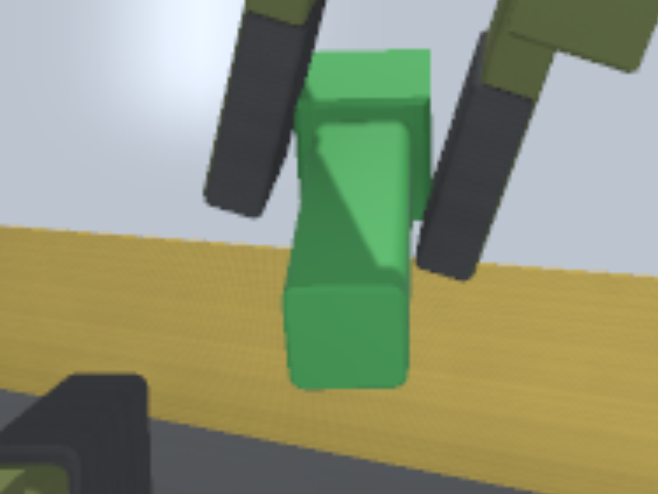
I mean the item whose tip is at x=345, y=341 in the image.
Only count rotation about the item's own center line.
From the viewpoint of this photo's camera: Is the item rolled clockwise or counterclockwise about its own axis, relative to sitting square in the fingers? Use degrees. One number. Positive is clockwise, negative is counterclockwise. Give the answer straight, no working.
-18
